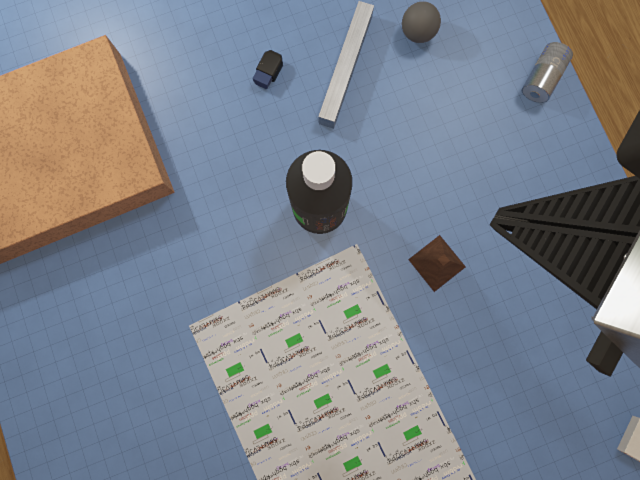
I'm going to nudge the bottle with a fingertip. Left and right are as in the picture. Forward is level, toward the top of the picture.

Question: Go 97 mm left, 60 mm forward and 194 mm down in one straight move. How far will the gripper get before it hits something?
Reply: About 198 mm
